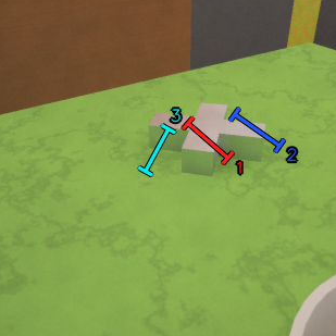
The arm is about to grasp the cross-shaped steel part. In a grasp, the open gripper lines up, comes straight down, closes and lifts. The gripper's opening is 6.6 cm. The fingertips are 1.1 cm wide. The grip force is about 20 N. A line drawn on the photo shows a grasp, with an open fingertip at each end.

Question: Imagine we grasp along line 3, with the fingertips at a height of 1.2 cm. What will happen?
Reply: A finger hits the cross-shaped steel part on the way in.
